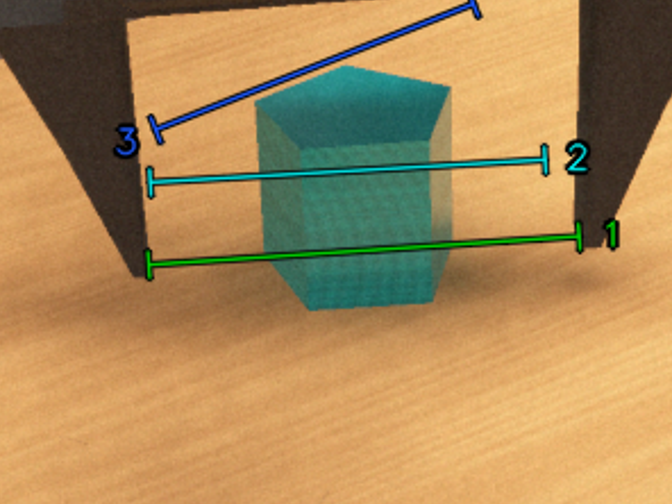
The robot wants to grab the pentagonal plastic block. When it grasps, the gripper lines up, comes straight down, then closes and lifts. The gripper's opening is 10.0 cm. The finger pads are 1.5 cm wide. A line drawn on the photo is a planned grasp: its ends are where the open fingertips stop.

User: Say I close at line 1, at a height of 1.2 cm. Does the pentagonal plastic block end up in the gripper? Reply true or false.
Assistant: true
